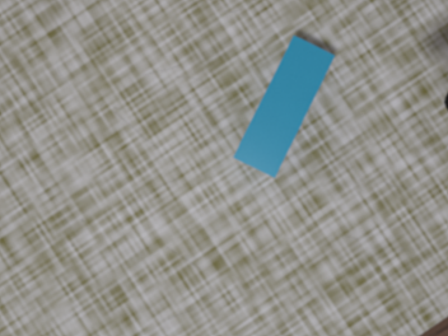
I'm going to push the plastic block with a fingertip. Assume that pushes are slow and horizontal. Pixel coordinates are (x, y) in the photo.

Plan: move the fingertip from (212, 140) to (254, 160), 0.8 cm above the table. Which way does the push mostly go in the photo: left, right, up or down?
right

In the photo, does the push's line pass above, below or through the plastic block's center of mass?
Below it

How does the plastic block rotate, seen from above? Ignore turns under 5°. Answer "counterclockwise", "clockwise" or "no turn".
counterclockwise
